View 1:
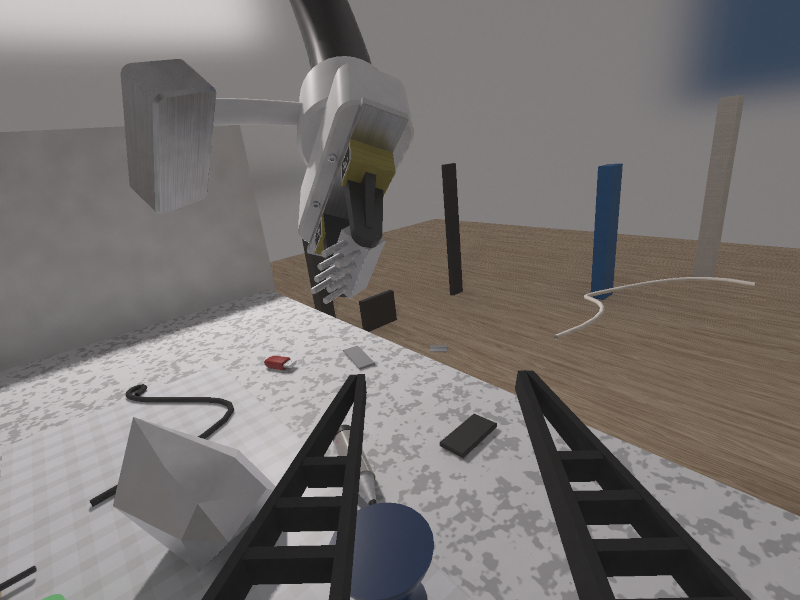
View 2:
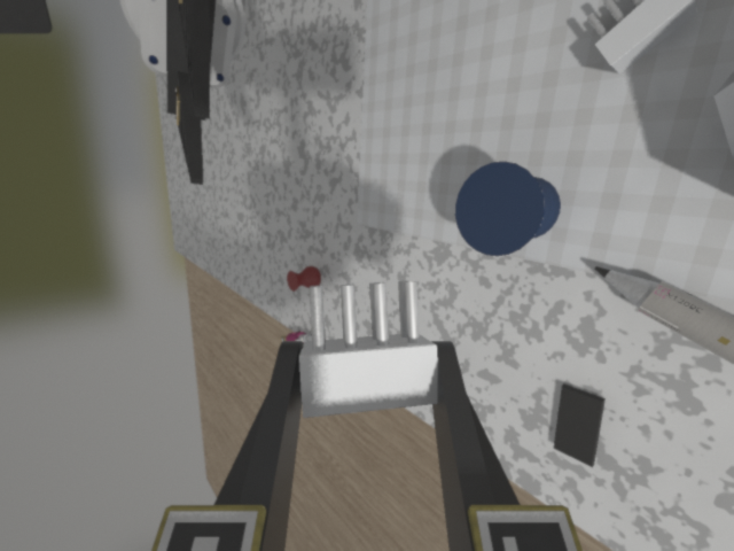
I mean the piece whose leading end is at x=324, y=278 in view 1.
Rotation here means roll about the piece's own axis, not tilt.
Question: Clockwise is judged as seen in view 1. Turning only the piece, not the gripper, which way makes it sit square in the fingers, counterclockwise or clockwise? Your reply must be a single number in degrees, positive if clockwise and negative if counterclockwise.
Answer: +7.0
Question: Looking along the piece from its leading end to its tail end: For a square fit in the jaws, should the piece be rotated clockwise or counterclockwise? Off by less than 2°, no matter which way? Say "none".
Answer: Clockwise
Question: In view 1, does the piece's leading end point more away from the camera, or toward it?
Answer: Toward
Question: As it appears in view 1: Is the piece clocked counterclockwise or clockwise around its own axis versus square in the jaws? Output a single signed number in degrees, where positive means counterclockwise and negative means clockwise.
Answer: +7.0
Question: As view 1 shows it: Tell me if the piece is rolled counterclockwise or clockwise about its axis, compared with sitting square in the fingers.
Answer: Counterclockwise
